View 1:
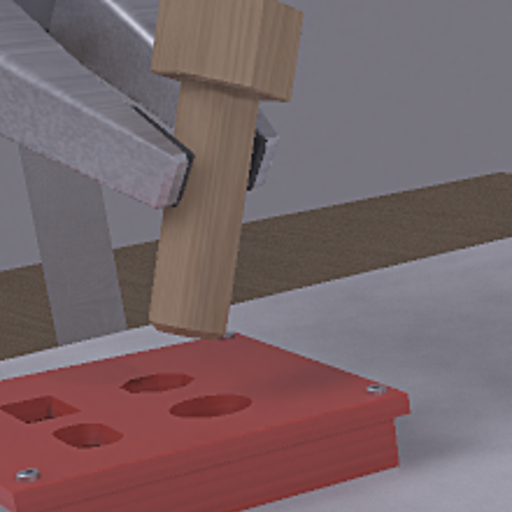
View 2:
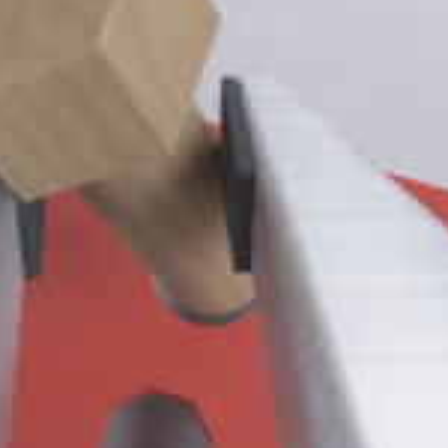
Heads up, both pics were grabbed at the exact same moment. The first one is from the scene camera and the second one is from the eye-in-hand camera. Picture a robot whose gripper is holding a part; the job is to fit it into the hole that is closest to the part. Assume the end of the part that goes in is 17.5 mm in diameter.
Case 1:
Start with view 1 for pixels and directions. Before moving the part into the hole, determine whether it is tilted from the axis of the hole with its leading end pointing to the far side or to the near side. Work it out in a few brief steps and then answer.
If it were straight, the part would be seen about 77° from end-on
It's seen about 86° from end-on
Its tail end leans 86 - 77 = 9° to the far side, so its leading end points to the near side
Final answer: near side

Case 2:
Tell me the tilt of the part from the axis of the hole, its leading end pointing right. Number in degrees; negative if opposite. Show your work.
Leading end at (186, 335)
50 mm back along its center line: (216, 119)
If it were straight, that would be at (149, 114)
The difference has a component of 66.1 px right
At about 4.63 px/mm, that's 66.1 / 4.63 = 14.3 mm
Its tail end leans asin(14.3 / 50) = 17° that way, so its leading end points left
Final answer: -17

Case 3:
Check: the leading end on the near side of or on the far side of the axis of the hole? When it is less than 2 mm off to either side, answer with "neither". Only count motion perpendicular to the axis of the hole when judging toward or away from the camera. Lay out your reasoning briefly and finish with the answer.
View 1: leading end at (186, 335), hole at (210, 406)
View 2: leading end at (219, 262), hole at (209, 270)
Let g be the gap along the axis, d the offset away from view 1's camera, and s the offset to the right in view 1
s ≈ -2.8 mm
In view 1 it looks 17.1 mm out along the axis: 0.96 g + 0.27 d = 17.1
In view 2 it looks 1.5 mm out along the axis: 0.29 g - 0.84 d + 0.46 s = 1.5
Solving: g = 17.1 mm, d = 2.6 mm
Final answer: far side
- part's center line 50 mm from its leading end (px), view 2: (103, 103)
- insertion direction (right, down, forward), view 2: [0.07, 0.37, 0.93]
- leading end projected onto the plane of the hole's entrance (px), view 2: (212, 293)
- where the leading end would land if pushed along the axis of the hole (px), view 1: (198, 404)
